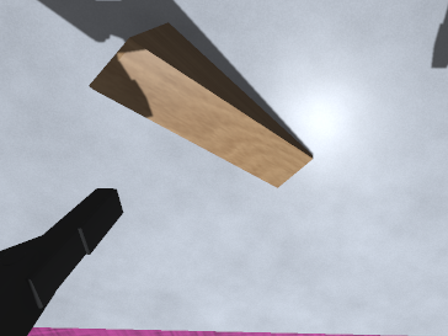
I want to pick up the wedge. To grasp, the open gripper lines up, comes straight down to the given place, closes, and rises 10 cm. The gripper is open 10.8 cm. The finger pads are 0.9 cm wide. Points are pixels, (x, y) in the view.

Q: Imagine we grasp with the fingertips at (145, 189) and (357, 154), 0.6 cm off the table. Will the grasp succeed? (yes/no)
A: no
